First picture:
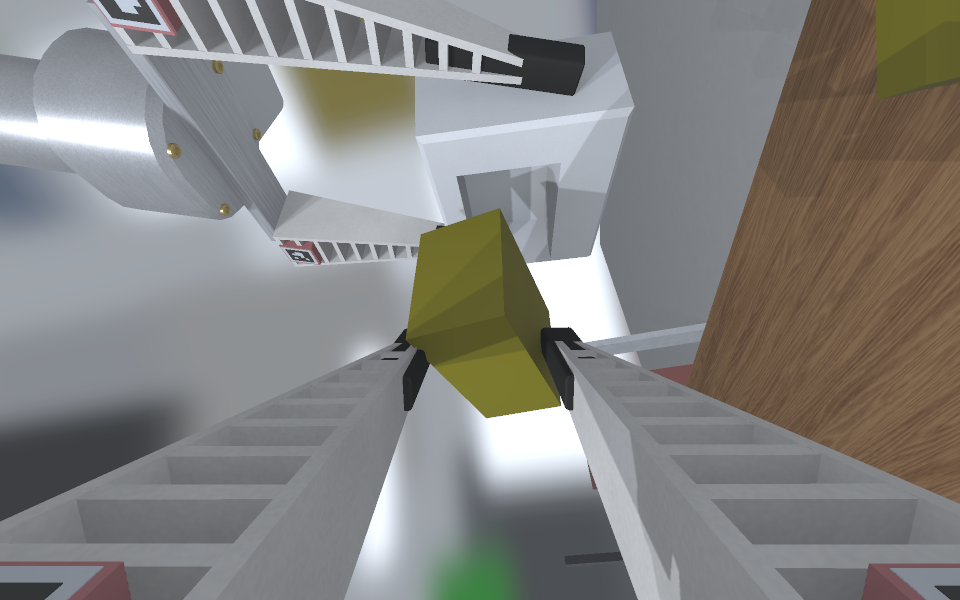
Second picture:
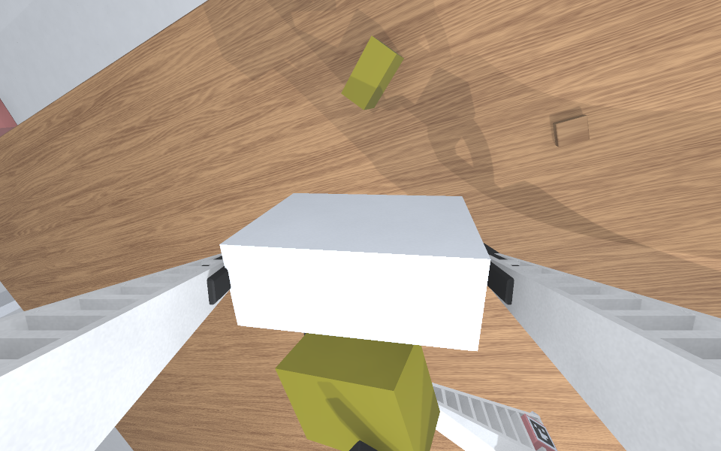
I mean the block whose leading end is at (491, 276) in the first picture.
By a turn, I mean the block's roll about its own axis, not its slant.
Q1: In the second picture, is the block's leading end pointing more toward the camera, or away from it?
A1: Toward

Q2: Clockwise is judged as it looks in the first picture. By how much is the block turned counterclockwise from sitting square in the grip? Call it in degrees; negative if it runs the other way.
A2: +21.8

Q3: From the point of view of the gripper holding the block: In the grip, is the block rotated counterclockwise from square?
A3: Yes

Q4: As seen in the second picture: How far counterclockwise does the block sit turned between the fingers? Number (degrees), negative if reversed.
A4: -21.8

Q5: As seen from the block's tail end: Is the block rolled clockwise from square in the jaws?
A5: No
